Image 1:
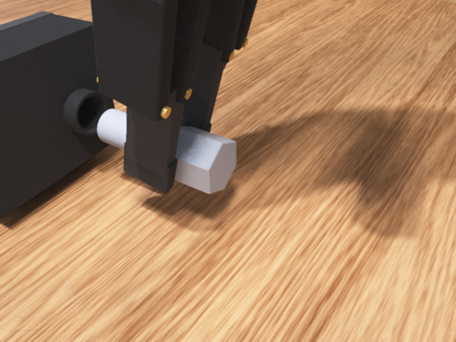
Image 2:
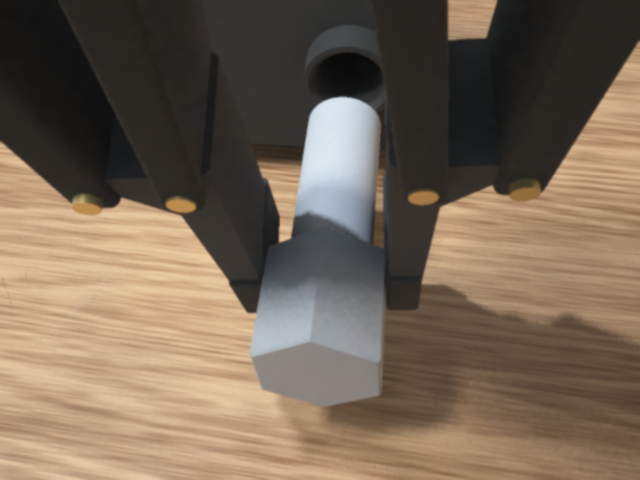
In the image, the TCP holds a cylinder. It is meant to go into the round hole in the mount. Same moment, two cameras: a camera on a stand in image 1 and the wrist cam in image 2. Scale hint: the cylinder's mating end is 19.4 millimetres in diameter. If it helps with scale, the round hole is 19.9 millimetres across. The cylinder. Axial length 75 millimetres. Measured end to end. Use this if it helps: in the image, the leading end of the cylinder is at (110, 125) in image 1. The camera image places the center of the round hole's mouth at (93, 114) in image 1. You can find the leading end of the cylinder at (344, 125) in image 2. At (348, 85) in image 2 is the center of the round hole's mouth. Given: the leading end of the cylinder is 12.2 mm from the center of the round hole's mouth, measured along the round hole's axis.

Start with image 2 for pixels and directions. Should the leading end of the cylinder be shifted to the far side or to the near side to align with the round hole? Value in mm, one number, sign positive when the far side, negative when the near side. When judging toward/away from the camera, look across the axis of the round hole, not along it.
-3.9

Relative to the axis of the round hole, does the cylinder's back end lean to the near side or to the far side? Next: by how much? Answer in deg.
1 degree to the far side

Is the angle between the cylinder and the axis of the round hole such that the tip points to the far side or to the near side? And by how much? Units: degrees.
1 degree to the near side

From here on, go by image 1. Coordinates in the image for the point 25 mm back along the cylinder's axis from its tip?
(144, 138)

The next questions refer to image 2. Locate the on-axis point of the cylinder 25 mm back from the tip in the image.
(337, 194)

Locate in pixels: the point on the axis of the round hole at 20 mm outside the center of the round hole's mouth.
(342, 134)

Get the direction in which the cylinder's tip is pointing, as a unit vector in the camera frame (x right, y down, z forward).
[0.09, -0.79, 0.61]

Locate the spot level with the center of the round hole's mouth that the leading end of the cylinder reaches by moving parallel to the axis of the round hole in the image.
(347, 96)

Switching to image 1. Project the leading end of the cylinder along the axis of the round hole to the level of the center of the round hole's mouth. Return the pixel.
(94, 120)
